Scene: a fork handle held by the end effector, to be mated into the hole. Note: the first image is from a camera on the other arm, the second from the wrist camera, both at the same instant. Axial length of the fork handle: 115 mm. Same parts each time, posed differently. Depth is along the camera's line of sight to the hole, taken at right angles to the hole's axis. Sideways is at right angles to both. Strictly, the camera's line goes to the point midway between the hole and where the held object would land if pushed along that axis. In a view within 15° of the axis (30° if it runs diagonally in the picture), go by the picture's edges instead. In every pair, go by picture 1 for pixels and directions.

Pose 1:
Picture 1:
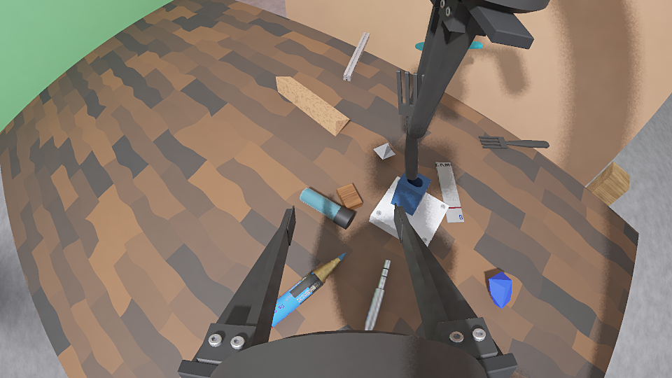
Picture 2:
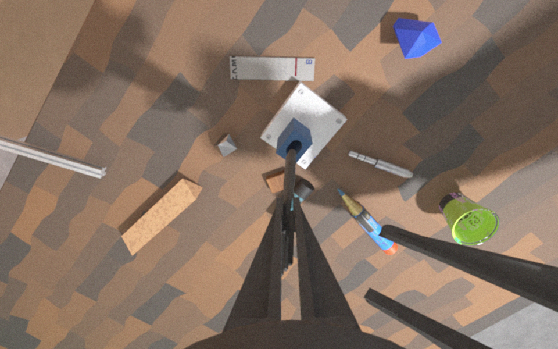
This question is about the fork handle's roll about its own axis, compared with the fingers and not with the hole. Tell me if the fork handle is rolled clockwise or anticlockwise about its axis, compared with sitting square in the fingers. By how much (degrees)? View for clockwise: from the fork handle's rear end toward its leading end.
Clockwise, 27°
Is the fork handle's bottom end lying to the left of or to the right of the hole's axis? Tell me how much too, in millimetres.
Left, 4.2 mm
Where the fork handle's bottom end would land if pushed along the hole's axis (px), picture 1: (410, 178)
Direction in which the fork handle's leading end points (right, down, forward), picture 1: [0.18, 0.53, 0.83]

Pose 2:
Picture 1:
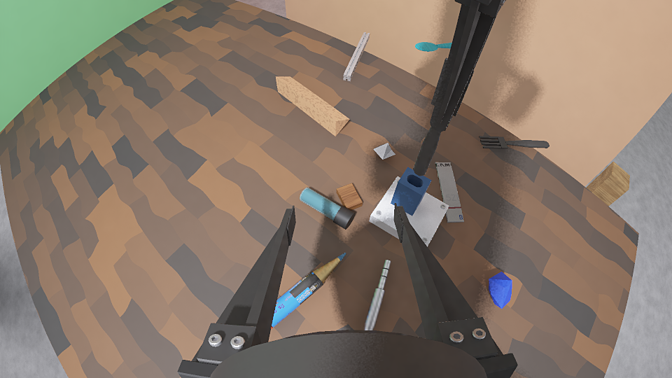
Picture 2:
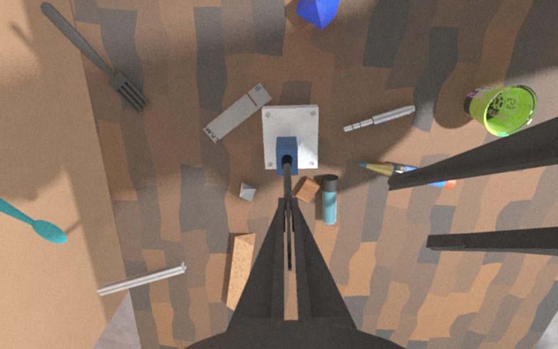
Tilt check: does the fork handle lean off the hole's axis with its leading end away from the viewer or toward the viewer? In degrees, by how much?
0°
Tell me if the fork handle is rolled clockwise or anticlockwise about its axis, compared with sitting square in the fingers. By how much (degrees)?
0°
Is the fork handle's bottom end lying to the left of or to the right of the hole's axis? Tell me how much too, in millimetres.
0.0 mm
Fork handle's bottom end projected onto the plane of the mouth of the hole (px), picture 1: (415, 180)
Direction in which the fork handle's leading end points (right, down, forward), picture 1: [-0.02, 0.51, 0.86]

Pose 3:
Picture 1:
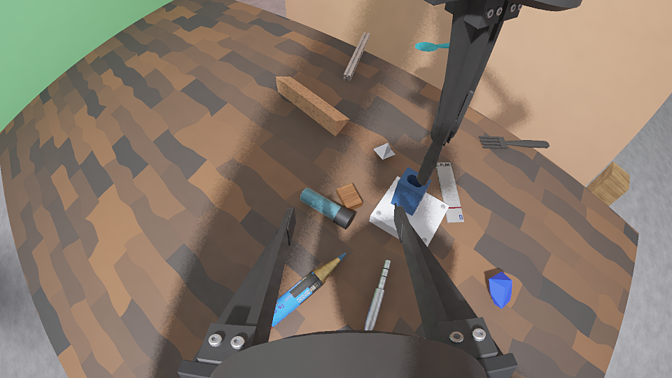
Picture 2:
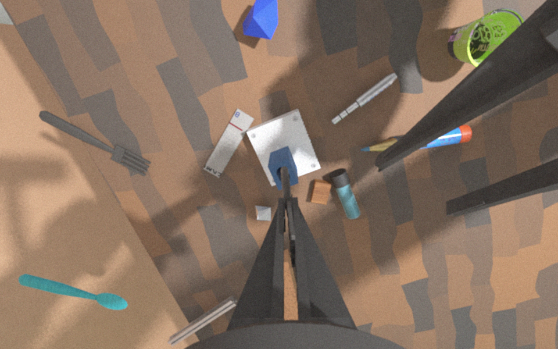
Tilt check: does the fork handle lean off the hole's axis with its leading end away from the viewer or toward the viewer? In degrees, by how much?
Away, 3°
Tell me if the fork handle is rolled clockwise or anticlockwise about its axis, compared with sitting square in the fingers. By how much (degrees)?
0°
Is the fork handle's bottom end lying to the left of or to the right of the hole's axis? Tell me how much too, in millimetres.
Right, 5.2 mm
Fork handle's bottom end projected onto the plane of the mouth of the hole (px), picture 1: (418, 186)
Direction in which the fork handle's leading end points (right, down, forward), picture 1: [0.01, 0.47, 0.88]

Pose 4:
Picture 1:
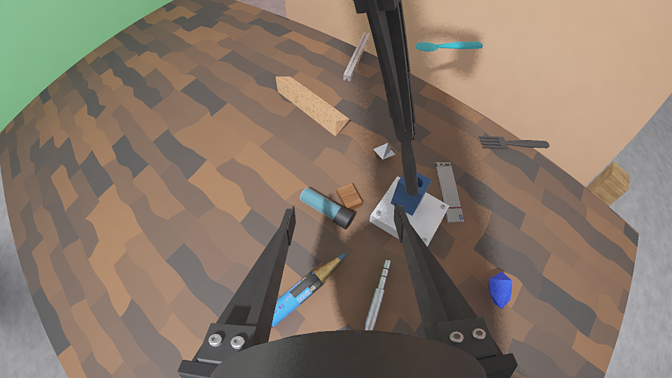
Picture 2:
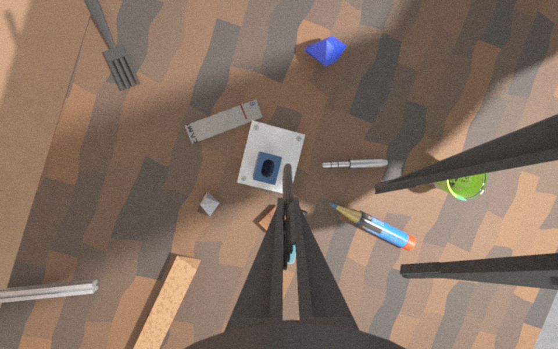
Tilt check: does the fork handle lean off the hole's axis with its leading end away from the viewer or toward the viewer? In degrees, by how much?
Toward, 5°
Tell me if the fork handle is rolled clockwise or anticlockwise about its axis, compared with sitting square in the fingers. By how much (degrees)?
Clockwise, 16°
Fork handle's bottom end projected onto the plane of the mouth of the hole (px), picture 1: (411, 196)
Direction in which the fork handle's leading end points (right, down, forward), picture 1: [0.25, 0.67, 0.70]
